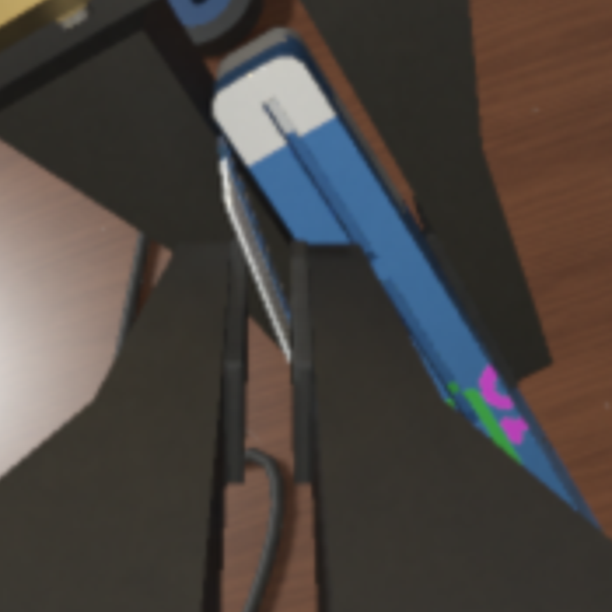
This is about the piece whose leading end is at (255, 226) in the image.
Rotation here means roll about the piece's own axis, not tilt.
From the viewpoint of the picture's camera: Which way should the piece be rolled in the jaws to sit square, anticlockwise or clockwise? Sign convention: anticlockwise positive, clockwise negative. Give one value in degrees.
-20

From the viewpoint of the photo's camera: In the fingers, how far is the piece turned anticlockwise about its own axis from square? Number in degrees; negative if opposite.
20

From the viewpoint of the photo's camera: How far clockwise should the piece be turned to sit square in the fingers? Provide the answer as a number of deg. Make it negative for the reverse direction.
20

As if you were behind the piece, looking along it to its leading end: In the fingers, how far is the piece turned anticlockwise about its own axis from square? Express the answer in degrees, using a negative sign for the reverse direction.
20
